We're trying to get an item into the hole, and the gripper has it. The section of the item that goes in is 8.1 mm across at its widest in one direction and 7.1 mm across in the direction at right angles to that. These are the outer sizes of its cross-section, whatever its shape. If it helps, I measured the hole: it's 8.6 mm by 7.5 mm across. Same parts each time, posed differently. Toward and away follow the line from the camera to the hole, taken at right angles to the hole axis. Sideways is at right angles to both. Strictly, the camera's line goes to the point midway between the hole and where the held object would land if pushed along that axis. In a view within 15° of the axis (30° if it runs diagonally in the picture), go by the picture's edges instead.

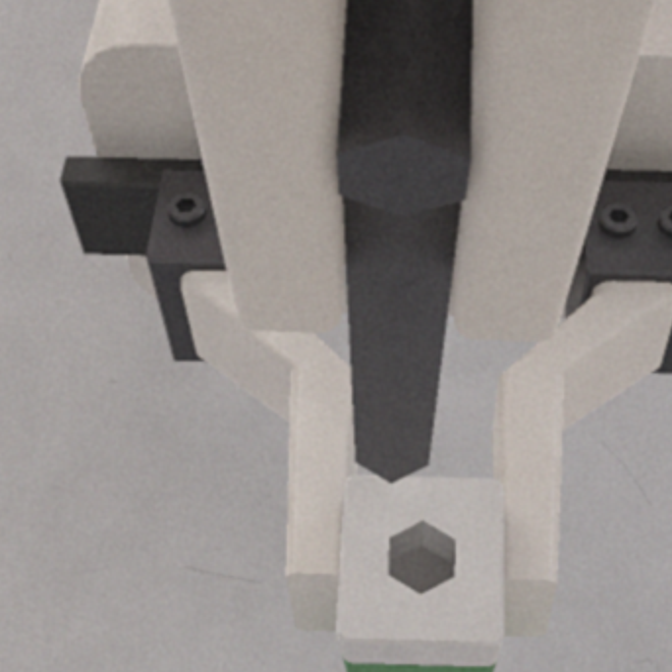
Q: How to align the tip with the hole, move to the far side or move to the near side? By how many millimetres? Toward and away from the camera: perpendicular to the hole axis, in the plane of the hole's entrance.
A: Near side, 4.6 mm

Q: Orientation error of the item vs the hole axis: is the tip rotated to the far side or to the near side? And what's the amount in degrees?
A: Far side, 2.4 deg

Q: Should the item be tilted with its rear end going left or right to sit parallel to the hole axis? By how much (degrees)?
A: Left, 1.7 deg

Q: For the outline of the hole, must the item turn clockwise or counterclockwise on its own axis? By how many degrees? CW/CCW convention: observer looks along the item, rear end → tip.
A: 0.0 deg
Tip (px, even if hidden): [392, 445]
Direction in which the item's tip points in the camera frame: [-0.03, 0.36, 0.93]

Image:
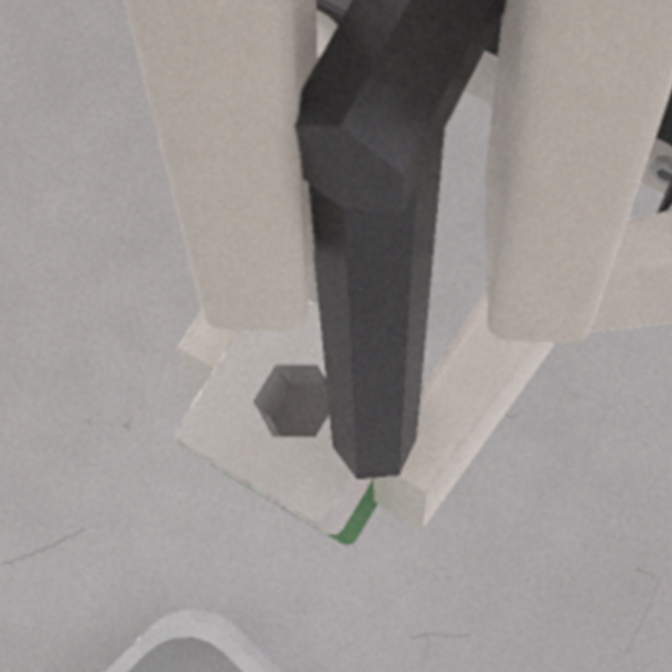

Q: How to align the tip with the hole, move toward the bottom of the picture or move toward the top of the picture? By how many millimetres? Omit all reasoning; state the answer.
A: Up, 5.2 mm

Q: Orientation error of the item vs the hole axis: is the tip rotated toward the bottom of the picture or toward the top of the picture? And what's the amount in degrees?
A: Down, 10.0 deg

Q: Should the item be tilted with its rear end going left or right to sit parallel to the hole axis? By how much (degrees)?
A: Left, 5.7 deg

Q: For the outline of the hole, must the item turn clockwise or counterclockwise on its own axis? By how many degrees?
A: Clockwise, 7.1 deg
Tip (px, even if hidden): [374, 444]
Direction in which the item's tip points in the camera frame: [-0.03, 0.36, 0.93]

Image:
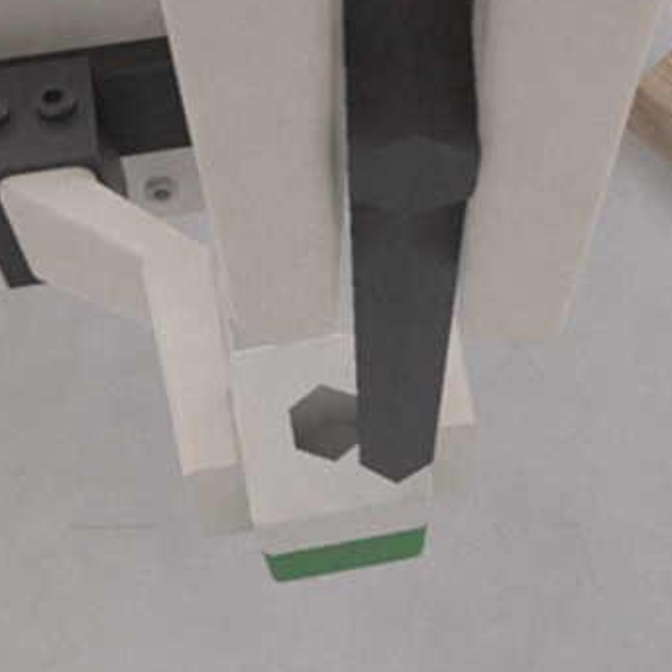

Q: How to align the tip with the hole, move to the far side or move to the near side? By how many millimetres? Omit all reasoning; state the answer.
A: Far side, 4.6 mm

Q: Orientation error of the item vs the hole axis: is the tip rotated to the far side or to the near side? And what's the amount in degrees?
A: 0.0 deg

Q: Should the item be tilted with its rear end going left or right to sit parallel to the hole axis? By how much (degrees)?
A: 0.0 deg

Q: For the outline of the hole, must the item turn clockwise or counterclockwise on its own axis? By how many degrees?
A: Counterclockwise, 8.9 deg
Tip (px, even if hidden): [395, 445]
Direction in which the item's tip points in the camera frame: [-0.03, 0.36, 0.93]

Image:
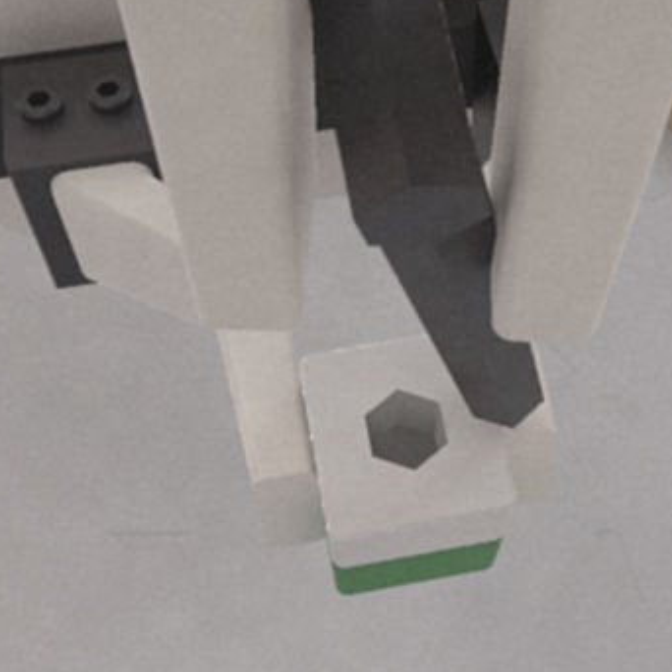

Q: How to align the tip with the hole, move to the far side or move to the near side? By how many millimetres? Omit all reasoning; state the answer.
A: Near side, 5.3 mm

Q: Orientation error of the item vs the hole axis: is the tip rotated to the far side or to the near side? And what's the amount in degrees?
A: Far side, 9.8 deg

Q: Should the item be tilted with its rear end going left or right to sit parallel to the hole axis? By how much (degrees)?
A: Right, 9.7 deg

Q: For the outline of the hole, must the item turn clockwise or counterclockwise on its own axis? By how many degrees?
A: Counterclockwise, 0.2 deg
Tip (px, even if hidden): [504, 390]
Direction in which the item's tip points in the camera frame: [0.16, 0.23, 0.96]

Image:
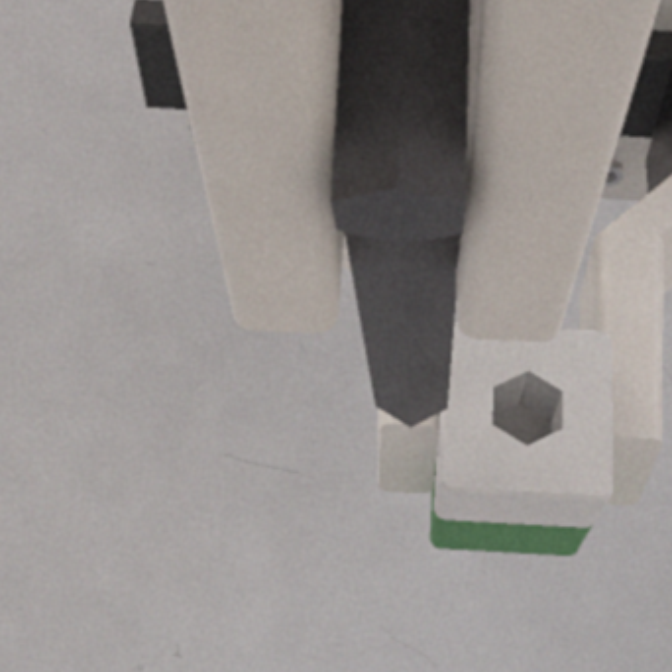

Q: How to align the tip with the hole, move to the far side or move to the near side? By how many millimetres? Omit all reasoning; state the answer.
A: Far side, 4.4 mm

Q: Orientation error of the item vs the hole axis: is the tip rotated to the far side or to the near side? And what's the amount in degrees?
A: Far side, 8.5 deg

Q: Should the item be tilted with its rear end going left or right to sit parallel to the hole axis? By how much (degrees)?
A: Right, 0.5 deg

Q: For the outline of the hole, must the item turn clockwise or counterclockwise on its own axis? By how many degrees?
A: Clockwise, 1.2 deg
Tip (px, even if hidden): [412, 388]
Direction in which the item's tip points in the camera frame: [0.01, 0.23, 0.97]

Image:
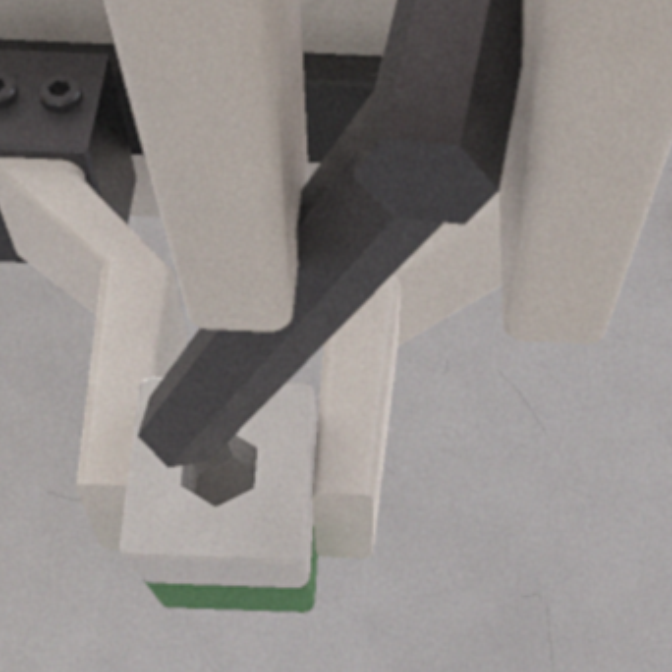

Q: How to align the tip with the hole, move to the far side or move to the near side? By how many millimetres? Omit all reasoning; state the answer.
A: Near side, 1.1 mm

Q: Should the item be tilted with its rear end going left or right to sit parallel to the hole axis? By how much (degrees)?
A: Left, 21.5 deg

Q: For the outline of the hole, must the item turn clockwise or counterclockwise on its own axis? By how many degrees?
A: Counterclockwise, 9.6 deg
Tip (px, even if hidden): [178, 430]
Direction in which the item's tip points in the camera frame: [-0.43, 0.33, 0.84]

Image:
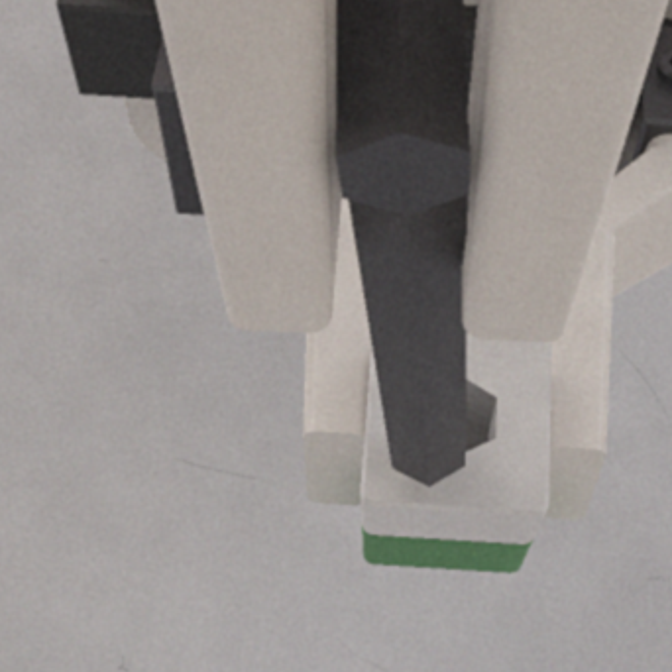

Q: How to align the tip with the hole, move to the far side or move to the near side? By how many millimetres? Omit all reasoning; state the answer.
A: Far side, 4.4 mm

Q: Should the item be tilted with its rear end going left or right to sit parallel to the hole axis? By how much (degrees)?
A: Right, 3.8 deg

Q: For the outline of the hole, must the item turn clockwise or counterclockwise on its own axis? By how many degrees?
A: Clockwise, 4.6 deg
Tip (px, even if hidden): [428, 448]
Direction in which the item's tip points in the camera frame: [0.03, 0.37, 0.93]

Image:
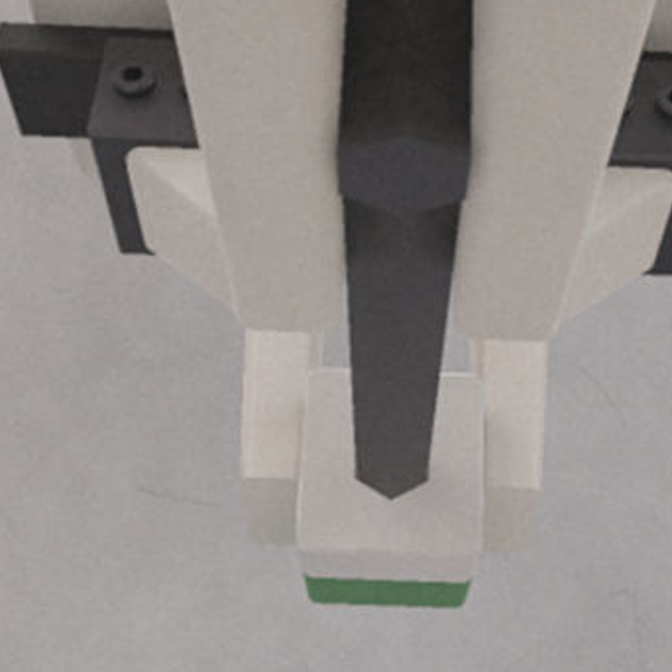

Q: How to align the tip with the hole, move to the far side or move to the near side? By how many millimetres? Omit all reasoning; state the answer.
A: 0.0 mm

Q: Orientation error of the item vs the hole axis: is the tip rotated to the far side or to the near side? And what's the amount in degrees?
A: 0.0 deg

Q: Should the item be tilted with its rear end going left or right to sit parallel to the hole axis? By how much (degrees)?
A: 0.0 deg

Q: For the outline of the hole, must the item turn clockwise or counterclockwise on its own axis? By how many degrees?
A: 0.0 deg
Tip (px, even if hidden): [392, 445]
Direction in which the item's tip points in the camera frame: [-0.03, 0.36, 0.93]
